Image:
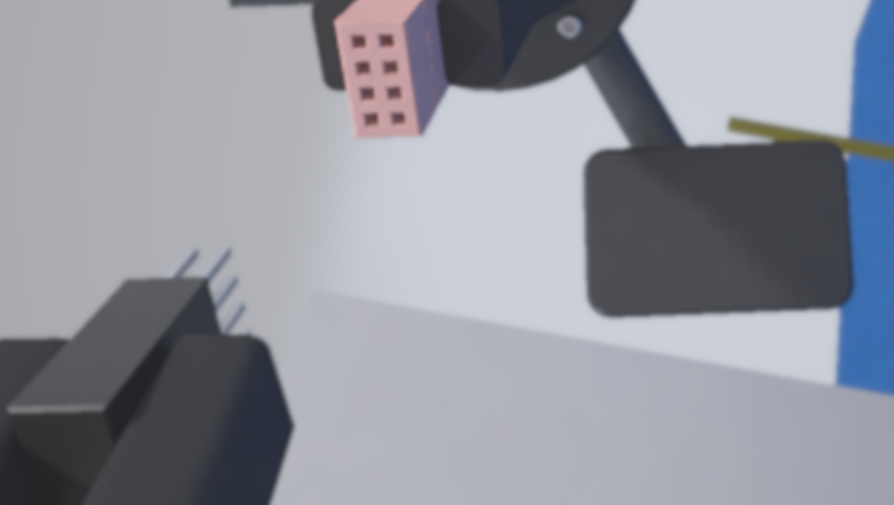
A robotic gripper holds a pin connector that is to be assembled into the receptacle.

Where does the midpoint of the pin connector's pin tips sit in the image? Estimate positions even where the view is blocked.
(220, 292)
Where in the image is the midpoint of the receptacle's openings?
(379, 81)
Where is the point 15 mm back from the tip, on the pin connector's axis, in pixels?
(159, 375)
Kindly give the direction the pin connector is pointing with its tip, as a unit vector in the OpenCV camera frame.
[0.00, -0.43, 0.90]
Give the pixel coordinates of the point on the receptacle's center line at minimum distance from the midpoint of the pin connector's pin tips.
(314, 169)
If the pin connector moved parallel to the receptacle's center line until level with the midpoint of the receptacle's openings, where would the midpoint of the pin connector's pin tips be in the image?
(299, 186)
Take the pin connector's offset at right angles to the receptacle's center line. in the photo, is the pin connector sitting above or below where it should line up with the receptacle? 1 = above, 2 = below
2
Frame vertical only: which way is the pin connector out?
Toward the bottom
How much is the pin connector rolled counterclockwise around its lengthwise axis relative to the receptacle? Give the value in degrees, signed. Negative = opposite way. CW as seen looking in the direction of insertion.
0.0
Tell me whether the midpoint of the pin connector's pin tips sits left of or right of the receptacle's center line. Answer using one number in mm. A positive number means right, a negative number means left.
-12.4
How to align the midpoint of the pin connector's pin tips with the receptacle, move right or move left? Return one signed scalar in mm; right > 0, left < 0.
12.4
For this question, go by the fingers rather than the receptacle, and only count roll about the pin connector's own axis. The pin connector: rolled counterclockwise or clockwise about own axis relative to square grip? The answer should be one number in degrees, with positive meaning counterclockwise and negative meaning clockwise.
0.7
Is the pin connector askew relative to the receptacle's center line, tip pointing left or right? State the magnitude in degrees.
0.0 deg
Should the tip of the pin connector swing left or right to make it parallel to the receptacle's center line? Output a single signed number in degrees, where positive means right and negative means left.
0.0
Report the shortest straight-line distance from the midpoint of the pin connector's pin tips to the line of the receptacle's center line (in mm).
19.4
